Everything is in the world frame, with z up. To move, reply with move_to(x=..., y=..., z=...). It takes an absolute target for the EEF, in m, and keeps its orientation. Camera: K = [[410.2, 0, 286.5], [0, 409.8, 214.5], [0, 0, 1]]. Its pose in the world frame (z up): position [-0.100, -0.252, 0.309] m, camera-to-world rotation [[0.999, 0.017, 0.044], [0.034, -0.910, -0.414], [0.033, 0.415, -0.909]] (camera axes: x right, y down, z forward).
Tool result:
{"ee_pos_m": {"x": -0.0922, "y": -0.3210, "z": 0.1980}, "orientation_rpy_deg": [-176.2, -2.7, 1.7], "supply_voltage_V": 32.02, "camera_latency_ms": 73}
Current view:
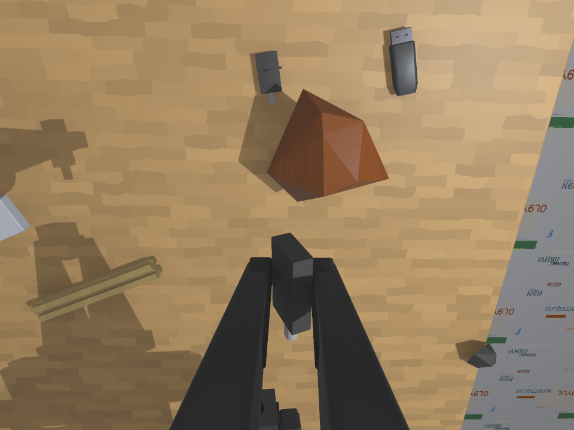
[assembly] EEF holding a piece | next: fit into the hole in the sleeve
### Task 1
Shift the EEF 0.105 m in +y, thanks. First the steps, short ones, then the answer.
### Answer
Now at {"x": -0.0922, "y": -0.3210, "z": 0.1980}
Move by {"x": 0.0000, "y": 0.1050, "z": 0.0000}
x: -0.0922 + 0.0000 = -0.0922
y: -0.3210 + 0.1050 = -0.2160
z: 0.1980 + 0.0000 = 0.1980
=> move_to(x=-0.0922, y=-0.2160, z=0.1980)
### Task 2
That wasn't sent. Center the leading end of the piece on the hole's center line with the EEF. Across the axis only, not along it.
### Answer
move_to(x=-0.1040, y=-0.3217, z=0.2032)
